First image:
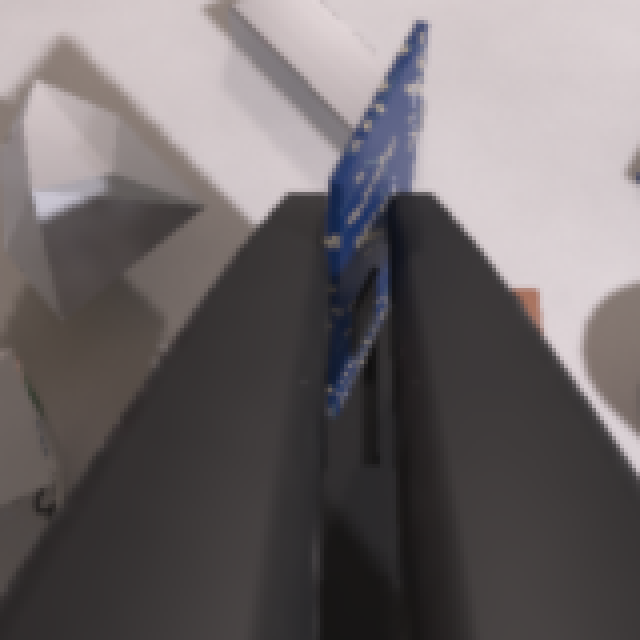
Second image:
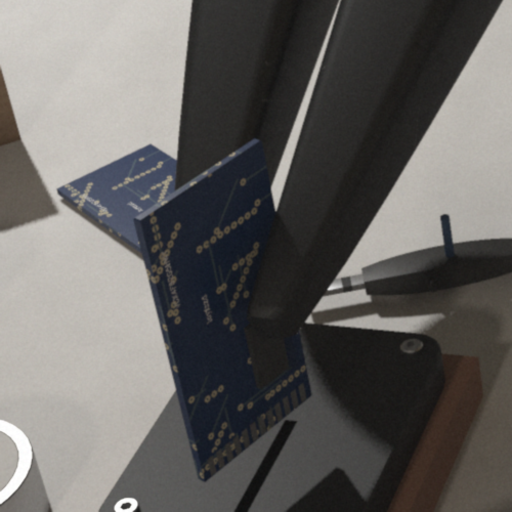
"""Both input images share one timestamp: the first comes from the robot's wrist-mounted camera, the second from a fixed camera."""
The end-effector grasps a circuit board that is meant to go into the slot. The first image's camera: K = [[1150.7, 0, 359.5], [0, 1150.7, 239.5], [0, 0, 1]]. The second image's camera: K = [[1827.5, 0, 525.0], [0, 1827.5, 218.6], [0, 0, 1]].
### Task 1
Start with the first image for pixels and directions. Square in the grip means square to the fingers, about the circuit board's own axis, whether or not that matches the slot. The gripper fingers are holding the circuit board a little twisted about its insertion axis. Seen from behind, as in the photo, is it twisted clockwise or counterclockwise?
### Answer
Clockwise

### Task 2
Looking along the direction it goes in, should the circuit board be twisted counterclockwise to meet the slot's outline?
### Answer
Yes.

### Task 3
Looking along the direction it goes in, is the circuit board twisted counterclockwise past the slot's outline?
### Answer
No.

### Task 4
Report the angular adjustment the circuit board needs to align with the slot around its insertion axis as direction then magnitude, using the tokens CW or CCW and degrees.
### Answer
CCW 22

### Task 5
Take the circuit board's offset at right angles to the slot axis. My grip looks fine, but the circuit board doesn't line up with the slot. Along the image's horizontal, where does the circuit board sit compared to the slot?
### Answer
To the left of it.

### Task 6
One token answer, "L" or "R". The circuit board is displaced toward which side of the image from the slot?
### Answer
L

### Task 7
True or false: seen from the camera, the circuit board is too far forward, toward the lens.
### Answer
False

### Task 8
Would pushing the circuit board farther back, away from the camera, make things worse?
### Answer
Yes
